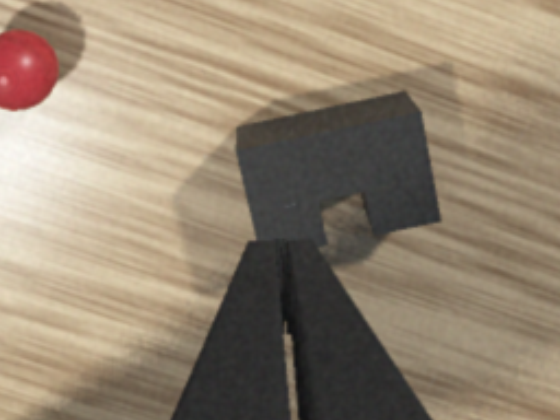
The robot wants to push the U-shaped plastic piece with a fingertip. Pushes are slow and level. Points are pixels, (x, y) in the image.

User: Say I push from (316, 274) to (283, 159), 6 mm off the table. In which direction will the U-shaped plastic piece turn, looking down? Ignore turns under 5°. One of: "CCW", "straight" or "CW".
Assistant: CW
